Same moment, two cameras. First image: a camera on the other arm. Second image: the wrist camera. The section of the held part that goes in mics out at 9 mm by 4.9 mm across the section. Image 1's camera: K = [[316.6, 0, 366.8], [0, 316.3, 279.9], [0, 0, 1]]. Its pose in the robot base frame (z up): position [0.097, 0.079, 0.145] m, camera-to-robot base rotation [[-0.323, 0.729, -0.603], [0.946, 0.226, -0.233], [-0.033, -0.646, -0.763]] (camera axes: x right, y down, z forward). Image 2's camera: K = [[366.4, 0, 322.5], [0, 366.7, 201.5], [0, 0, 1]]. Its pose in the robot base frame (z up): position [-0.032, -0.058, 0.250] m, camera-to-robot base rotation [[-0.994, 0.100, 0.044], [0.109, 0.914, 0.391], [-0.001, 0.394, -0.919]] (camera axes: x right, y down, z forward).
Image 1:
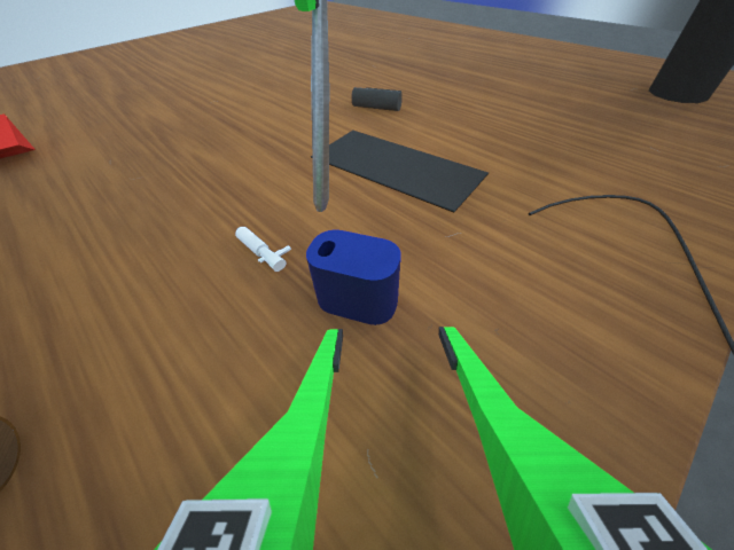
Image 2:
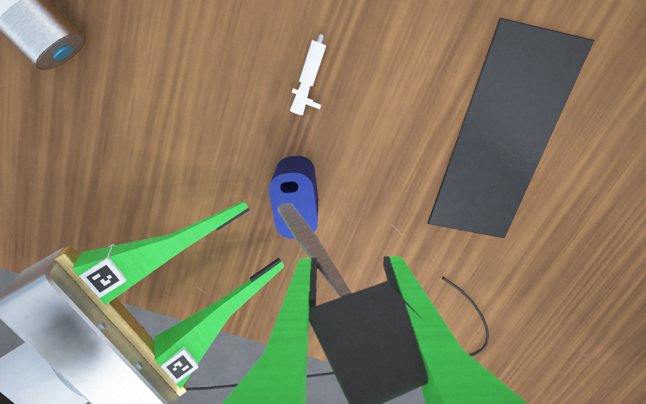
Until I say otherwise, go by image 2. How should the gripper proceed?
Swing the held part's tail end 18 degrees to the left and 8 degrees further from the camera, pivoting on its leading end. Turn it 2 degrees clockwise, as seen from its tail end. Move the held part 1.8 mm nearer to the camera. Then push it straight in.

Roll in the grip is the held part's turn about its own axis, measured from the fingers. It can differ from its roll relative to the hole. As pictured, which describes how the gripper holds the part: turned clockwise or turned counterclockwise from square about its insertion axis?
It's held turned counterclockwise from square.
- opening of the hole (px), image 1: (326,248)
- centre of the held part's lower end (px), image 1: (321,209)
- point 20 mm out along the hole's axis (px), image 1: (320,216)
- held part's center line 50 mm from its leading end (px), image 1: (320,70)
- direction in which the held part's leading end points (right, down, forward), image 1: [-0.07, 0.85, 0.52]
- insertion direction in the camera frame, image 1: [0.03, 0.65, 0.76]
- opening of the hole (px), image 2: (289,187)
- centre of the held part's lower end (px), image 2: (283,205)
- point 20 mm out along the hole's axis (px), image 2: (286,199)
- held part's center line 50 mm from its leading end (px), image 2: (310,244)
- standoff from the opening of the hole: 24.5 mm
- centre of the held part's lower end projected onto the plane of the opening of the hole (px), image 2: (287,189)
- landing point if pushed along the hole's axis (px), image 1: (328,250)
